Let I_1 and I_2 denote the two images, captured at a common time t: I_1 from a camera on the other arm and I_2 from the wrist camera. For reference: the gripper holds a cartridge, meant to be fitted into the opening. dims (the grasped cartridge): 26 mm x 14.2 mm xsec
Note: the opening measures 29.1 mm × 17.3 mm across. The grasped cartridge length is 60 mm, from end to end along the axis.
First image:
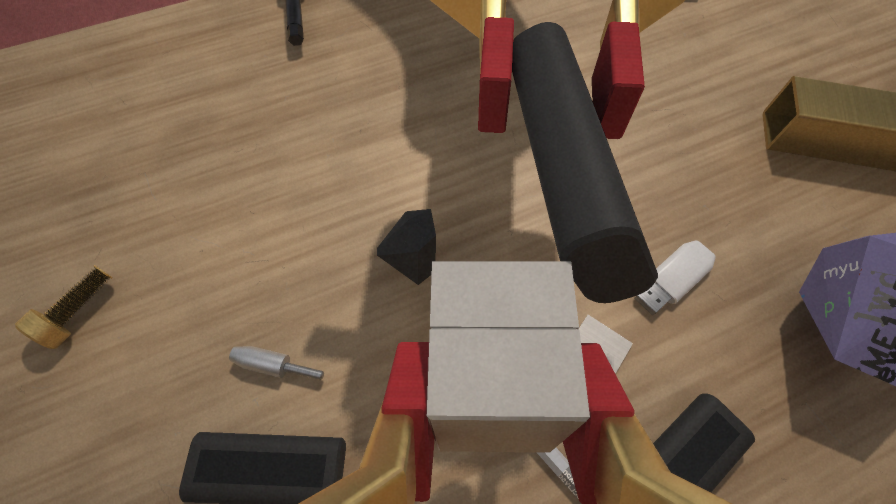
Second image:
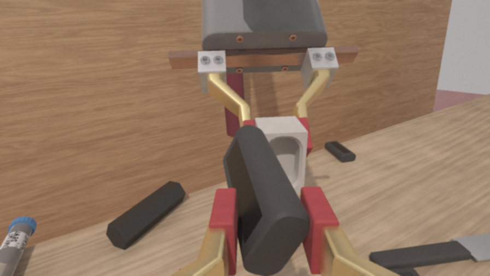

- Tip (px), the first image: (612, 272)
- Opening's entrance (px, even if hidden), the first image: (495, 303)
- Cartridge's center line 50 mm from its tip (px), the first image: (555, 94)
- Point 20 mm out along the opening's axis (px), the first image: (492, 218)
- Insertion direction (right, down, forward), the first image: [-0.02, 0.87, -0.49]
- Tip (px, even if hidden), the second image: (243, 148)
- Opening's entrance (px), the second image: (283, 165)
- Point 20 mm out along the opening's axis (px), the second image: (292, 186)
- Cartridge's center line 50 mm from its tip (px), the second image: (269, 222)
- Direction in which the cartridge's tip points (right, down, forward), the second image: [-0.18, -0.45, 0.87]
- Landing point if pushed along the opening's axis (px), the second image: (242, 147)
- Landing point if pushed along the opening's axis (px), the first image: (613, 278)
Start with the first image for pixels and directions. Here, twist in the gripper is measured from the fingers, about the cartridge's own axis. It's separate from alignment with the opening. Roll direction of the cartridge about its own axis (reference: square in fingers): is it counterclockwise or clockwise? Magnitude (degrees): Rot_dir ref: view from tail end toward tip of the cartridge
Clockwise, 28°
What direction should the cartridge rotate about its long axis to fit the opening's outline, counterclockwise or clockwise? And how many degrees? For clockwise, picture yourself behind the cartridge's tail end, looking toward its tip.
Counterclockwise, 27°
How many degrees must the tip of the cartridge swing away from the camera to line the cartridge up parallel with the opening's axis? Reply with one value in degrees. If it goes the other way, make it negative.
+4
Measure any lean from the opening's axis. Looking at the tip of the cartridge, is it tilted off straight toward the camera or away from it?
Toward
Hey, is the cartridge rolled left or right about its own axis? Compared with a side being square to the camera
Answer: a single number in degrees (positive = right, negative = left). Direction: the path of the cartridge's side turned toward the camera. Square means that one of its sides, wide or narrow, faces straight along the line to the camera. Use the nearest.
-5
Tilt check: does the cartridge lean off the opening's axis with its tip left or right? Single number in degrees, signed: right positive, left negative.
+7
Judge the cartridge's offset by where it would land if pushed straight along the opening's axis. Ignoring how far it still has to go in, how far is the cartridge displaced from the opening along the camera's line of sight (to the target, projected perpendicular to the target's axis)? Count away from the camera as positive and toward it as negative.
-7.1 mm
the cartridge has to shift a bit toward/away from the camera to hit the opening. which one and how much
away, 7.1 mm
